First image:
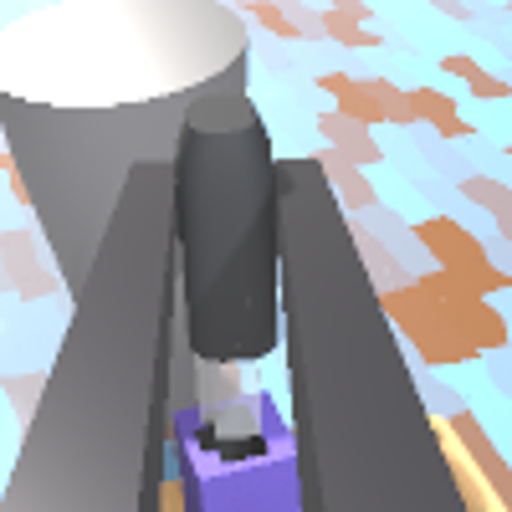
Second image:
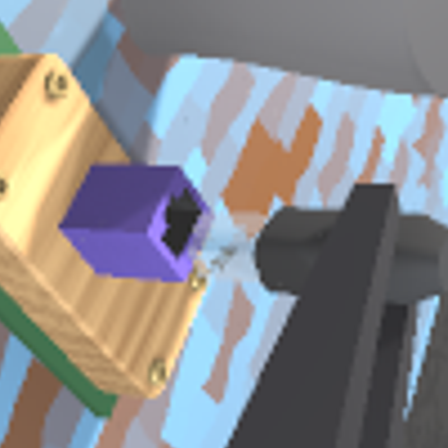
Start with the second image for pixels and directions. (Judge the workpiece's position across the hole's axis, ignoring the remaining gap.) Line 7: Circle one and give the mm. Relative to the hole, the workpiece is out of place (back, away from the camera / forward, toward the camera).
Forward, toward the camera, 2.6 mm

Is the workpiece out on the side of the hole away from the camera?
No

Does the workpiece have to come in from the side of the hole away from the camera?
No

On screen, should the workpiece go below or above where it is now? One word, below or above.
above

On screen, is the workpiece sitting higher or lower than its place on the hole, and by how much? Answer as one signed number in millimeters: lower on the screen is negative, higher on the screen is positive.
-3.4 mm

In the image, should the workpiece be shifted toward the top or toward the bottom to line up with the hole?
Toward the top

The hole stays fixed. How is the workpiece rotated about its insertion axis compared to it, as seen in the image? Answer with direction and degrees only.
clockwise 16 degrees

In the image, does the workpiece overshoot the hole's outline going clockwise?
Yes.
